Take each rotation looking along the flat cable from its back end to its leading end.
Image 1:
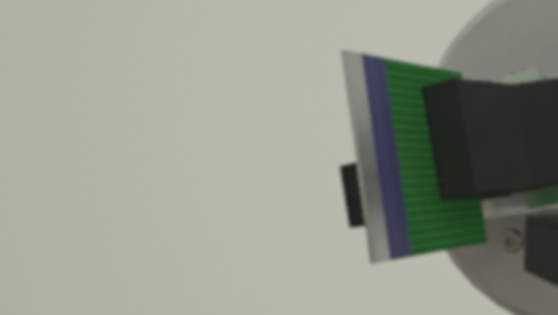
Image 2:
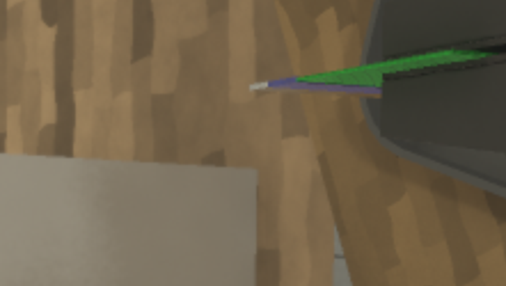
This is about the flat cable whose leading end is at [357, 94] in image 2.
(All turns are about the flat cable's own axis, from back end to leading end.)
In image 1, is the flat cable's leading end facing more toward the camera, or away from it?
Toward

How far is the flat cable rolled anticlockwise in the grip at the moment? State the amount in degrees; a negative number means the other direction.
1.6
